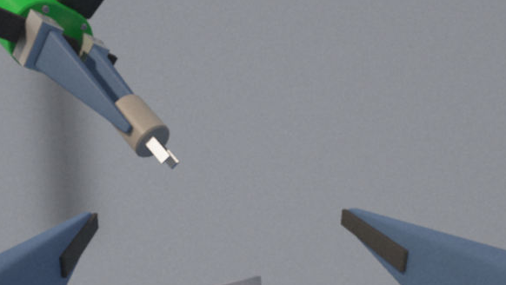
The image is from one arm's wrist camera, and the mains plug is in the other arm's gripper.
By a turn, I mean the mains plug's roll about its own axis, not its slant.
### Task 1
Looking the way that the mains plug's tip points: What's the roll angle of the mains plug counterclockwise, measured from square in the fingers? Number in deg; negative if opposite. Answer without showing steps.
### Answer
15
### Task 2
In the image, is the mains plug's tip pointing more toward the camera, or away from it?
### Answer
Toward
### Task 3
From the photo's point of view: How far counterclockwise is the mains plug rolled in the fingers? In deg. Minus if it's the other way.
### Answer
-15
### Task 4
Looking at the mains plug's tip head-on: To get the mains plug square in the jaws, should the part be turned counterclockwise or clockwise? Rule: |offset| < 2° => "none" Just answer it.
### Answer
Counterclockwise
